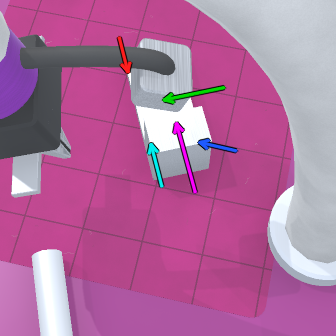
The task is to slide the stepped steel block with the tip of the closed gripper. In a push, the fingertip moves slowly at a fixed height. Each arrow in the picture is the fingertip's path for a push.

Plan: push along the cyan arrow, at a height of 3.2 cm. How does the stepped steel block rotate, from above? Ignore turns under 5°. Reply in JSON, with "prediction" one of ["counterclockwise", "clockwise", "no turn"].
{"prediction": "clockwise"}
